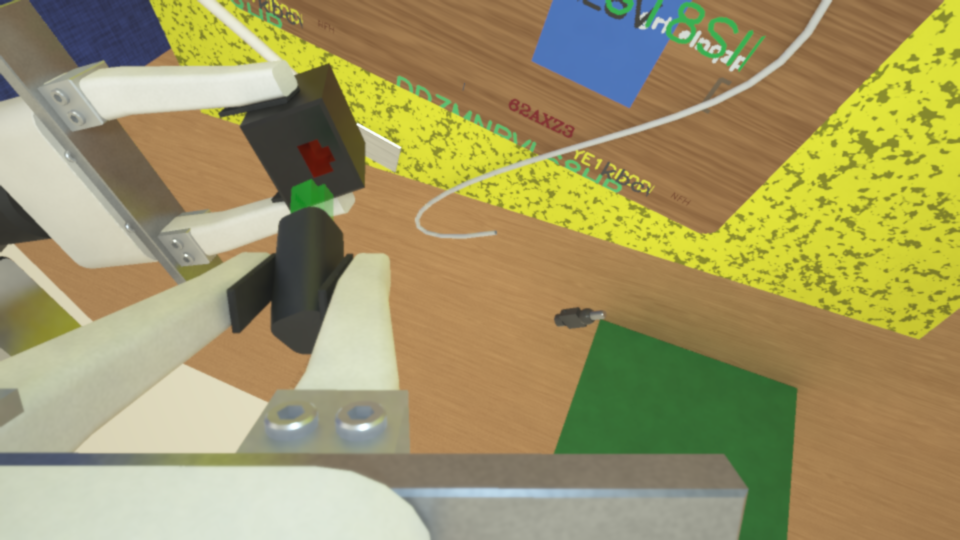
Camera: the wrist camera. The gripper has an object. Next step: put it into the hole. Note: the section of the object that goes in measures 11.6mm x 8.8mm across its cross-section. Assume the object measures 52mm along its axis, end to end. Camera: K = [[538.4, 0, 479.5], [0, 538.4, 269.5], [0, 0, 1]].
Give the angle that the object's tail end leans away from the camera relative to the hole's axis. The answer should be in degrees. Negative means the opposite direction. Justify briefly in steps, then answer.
If it were straight, the object would be seen about 29° from end-on
It's seen about 39° from end-on
Its tail end leans 39 - 29 = 10° away from the camera, so its tip points toward the camera
Answer: 10
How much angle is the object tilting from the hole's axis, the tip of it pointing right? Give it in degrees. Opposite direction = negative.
-5
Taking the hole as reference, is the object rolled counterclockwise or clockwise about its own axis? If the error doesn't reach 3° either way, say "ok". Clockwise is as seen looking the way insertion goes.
Counterclockwise
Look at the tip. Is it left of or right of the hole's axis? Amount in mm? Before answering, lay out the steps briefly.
Tip at (312, 196), hole at (315, 158)
Gap along the axis ≈ 24.4 mm
Pushed straight in, it lands at (318, 162)
Its miss has a component of 3.9 px right
Scale that way ≈ 3.13 px/mm
Offset = 3.9 / 3.13 = 1.2 mm
Answer: Right, 1.2 mm
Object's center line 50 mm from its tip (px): (308, 328)
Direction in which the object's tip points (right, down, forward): [-0.19, -0.73, 0.66]
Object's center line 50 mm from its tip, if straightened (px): (294, 300)
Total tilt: 11°
